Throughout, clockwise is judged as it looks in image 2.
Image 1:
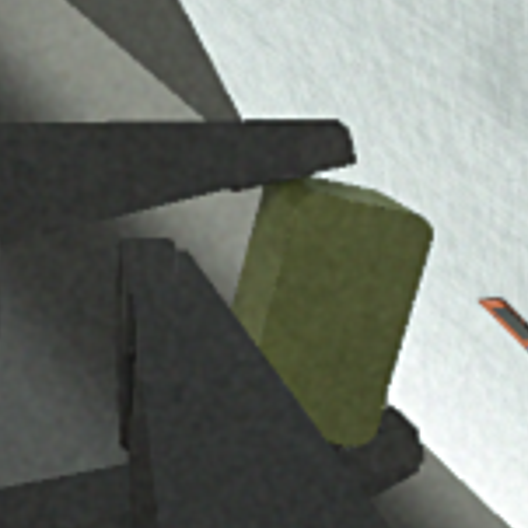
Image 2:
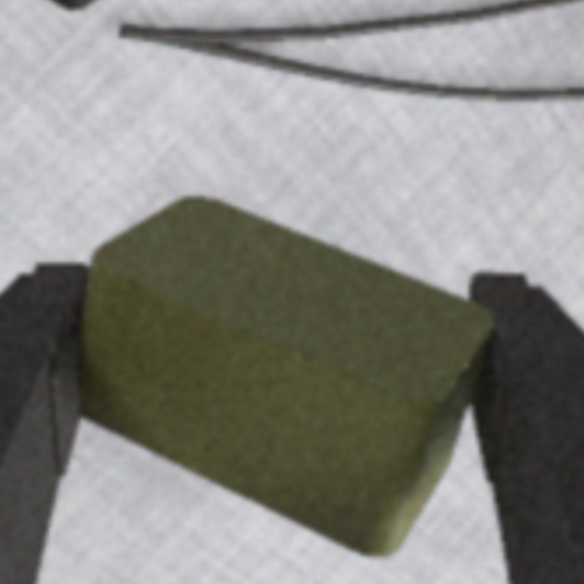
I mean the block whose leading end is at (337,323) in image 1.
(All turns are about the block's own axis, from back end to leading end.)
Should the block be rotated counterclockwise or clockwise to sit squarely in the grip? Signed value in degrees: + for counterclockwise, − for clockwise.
25.9
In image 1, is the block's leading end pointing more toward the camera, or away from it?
Toward
